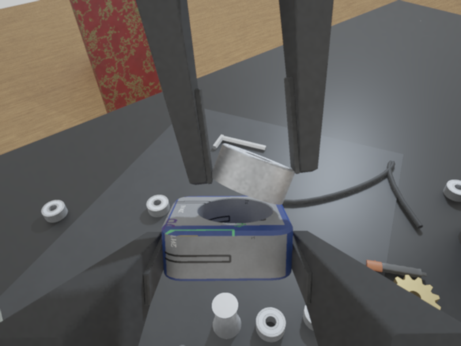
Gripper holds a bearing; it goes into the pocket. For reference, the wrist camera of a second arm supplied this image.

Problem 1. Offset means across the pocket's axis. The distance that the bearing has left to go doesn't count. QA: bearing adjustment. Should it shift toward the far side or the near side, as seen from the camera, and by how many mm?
Far side, 3.2 mm

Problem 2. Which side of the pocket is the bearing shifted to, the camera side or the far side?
The camera side, 3.2 mm.

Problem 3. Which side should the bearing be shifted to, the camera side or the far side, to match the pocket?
The far side, 3.2 mm.

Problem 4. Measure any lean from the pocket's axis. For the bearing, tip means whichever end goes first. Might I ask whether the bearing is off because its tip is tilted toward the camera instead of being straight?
Yes

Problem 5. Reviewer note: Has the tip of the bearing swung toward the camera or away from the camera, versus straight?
The tip has swung 6° toward the camera.

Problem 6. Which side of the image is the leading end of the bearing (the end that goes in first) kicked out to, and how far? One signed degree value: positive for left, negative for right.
21°

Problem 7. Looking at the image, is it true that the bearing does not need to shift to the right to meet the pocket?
Yes

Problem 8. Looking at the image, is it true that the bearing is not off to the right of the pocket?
No
